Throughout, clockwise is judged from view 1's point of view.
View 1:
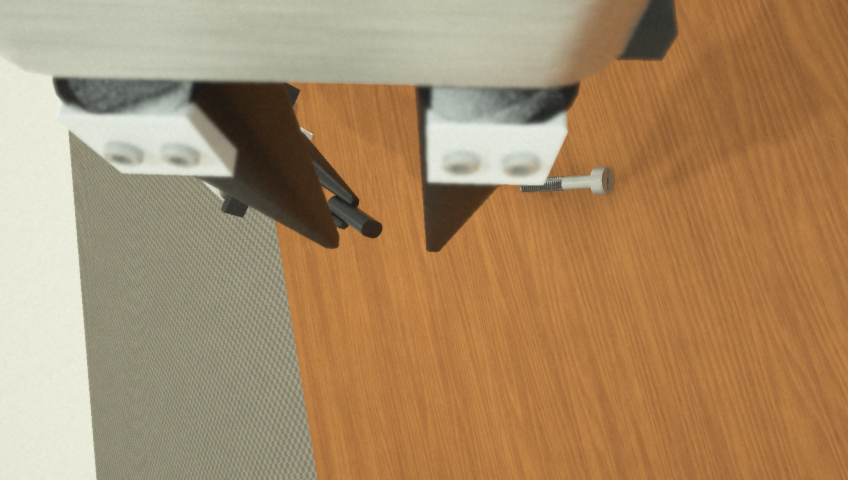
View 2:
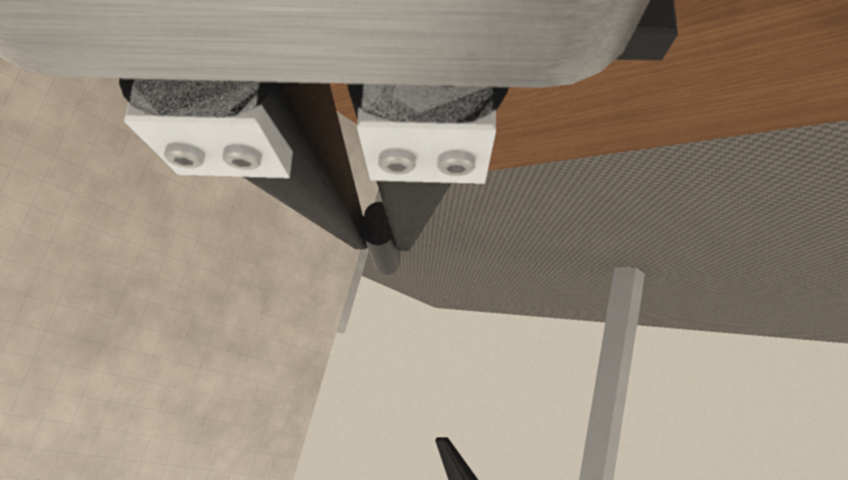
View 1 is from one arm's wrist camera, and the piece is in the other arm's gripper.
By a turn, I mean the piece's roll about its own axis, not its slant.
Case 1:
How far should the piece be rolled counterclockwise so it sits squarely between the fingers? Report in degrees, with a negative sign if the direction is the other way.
0.0
